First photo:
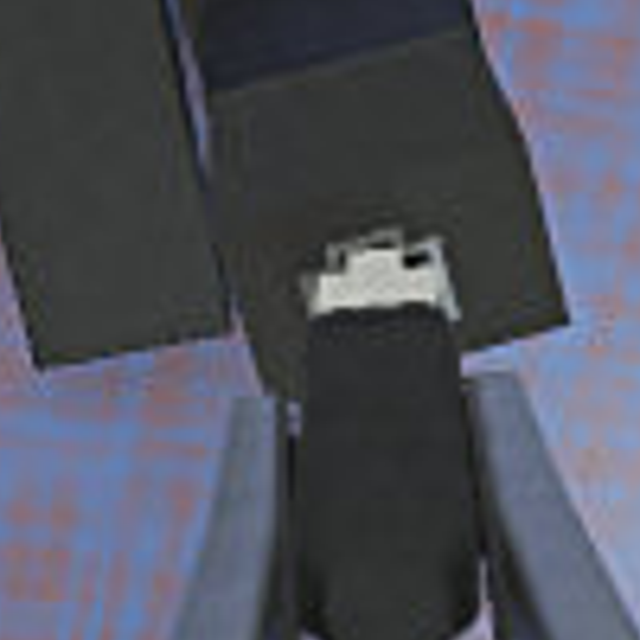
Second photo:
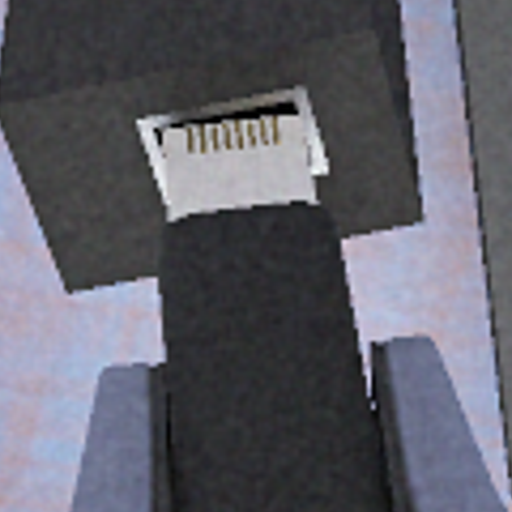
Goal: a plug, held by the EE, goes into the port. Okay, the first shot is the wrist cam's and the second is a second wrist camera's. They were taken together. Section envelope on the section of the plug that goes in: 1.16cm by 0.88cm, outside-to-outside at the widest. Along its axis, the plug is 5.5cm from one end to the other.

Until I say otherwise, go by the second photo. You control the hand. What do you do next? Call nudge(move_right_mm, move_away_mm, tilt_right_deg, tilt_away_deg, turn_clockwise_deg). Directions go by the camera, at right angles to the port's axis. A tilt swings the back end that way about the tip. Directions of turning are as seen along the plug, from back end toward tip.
nudge(0.0, 0.0, -5, 0, -10)
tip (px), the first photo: (379, 299)
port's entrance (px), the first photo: (379, 297)
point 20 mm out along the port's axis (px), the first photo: (399, 389)
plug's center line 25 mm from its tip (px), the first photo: (383, 418)
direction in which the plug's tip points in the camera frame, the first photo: [-0.08, -0.36, 0.93]
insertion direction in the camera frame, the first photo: [-0.16, -0.36, 0.92]
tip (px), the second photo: (234, 151)
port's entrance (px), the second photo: (234, 146)
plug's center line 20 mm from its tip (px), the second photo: (255, 310)
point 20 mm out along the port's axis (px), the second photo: (234, 304)
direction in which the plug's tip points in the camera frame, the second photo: [-0.15, -0.60, 0.79]
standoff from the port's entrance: 0.0006 m
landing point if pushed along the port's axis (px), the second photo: (234, 146)
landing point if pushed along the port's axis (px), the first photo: (379, 297)
